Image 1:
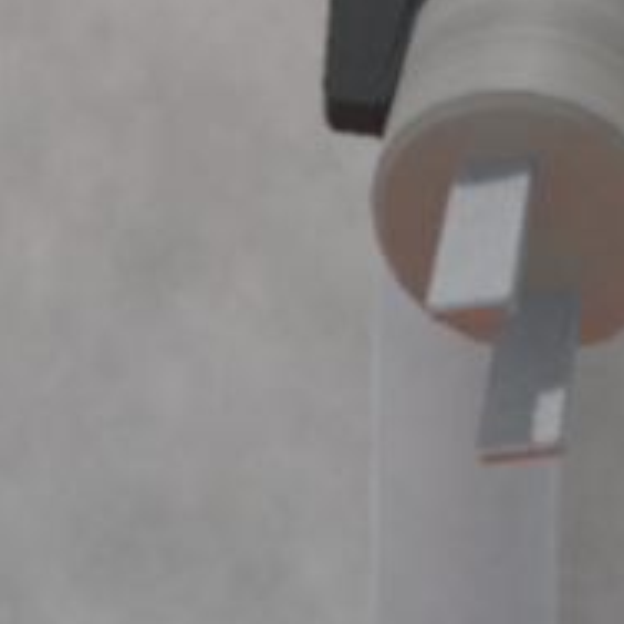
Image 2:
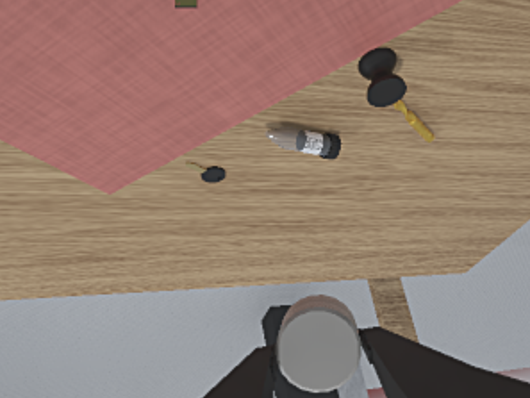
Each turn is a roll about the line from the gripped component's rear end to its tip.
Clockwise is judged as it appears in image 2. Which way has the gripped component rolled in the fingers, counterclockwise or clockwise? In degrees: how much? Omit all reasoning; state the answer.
Clockwise, 15 deg

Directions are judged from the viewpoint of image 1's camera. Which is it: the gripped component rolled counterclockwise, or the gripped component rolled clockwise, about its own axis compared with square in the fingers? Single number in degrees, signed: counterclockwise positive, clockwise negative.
15
